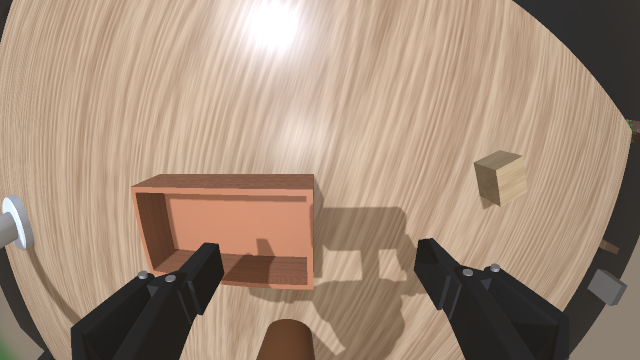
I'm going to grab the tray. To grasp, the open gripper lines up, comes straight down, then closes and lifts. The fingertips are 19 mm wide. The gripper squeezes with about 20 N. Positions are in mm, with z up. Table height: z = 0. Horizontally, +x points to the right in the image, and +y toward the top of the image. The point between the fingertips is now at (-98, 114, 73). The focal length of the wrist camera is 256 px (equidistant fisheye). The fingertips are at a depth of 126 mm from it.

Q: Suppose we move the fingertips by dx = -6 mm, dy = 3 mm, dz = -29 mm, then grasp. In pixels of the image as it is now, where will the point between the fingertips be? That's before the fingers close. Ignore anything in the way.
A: (308, 231)

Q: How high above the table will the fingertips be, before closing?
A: 44 mm

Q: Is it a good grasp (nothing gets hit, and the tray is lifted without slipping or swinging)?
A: No
